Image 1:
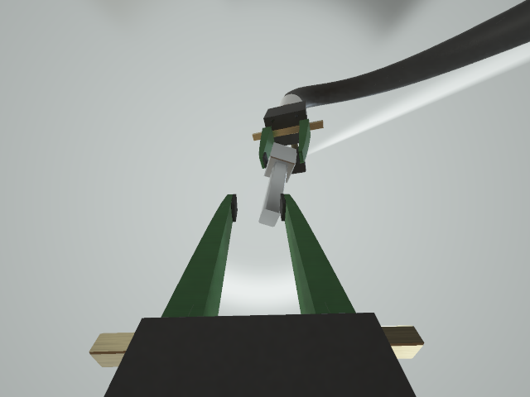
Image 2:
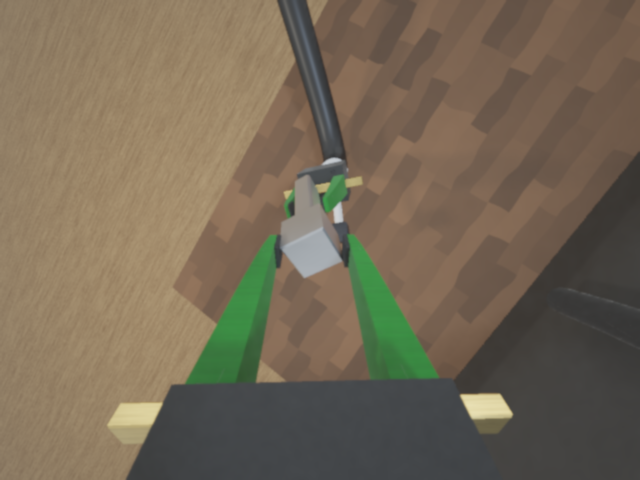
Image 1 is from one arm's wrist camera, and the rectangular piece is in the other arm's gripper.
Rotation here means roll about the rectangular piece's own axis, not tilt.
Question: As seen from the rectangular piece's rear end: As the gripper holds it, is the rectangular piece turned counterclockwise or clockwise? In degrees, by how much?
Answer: counterclockwise, 28 degrees
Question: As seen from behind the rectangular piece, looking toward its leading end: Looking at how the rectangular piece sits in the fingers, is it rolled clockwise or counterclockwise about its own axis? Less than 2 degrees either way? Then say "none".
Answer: counterclockwise
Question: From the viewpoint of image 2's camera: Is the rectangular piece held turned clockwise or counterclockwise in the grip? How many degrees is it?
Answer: counterclockwise, 28 degrees
